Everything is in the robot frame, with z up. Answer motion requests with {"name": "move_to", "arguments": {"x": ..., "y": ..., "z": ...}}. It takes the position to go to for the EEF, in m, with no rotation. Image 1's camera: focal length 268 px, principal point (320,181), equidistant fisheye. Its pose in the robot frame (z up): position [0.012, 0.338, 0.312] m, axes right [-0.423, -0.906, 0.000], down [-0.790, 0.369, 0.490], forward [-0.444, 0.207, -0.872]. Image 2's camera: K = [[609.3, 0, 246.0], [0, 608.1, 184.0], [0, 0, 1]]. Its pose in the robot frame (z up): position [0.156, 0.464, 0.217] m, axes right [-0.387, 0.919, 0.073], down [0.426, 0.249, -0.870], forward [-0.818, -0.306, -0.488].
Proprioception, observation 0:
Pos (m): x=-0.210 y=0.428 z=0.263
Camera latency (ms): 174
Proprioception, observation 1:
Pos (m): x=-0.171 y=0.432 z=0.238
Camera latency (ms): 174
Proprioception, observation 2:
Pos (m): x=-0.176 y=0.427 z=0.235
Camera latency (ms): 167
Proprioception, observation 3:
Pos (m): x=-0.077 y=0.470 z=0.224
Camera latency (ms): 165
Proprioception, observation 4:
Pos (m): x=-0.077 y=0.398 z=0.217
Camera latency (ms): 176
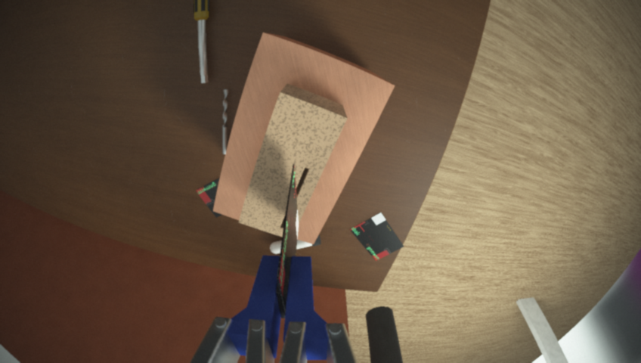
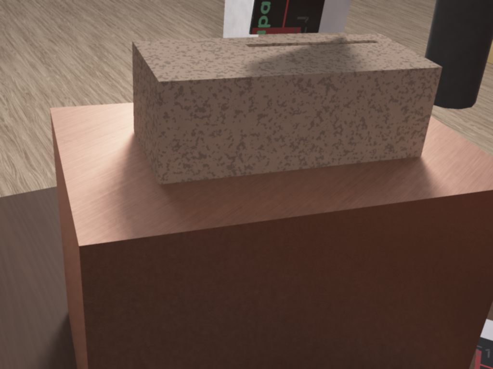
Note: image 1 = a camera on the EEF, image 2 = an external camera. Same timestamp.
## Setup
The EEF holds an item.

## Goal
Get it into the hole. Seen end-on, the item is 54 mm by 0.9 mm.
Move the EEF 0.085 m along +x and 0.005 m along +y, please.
{"name": "move_to", "arguments": {"x": 0.008, "y": 0.403, "z": 0.217}}
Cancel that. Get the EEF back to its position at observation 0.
{"name": "move_to", "arguments": {"x": -0.210, "y": 0.428, "z": 0.263}}
